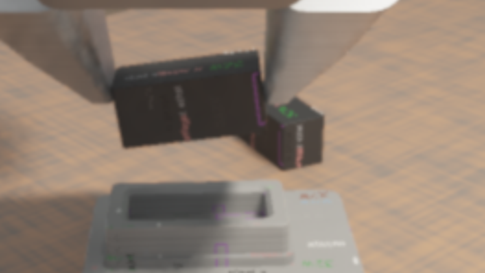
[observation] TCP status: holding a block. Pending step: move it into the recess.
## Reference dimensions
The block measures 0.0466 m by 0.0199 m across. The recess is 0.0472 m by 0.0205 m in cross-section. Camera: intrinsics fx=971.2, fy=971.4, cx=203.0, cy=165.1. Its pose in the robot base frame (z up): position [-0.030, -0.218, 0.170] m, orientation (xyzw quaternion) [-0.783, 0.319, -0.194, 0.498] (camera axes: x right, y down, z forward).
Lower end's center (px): (195, 128)
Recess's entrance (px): (196, 202)
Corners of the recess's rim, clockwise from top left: (128, 190), (264, 187), (269, 215), (125, 218)
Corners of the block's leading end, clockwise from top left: (128, 124), (266, 107), (267, 132), (121, 149)
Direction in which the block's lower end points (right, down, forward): [0.14, 0.89, 0.44]
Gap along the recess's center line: 28 mm
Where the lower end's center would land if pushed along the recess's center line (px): (196, 204)
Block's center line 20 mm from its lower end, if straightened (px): (194, 69)
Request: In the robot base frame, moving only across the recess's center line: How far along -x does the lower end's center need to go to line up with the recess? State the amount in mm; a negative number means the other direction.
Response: -1
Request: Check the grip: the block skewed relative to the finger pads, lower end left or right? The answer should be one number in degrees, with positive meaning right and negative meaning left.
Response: 7
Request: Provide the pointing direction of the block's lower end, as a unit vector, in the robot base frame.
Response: [0.10, -0.08, -0.99]
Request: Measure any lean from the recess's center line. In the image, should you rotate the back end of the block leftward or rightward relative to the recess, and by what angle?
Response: Rightward, 7°
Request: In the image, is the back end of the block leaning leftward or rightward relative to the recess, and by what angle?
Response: Leftward, 7°
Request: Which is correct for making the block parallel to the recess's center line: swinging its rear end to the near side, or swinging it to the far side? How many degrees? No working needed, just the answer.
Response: Far side, 1°
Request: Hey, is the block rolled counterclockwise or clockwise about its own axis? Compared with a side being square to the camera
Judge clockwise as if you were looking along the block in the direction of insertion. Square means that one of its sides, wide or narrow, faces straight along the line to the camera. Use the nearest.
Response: Clockwise
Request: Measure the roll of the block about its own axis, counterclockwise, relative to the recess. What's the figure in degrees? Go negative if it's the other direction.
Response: -3
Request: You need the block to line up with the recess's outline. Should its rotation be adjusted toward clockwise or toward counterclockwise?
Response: It should be adjusted toward counterclockwise.
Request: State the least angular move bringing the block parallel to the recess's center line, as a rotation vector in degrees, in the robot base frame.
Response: [5, 6, 0]
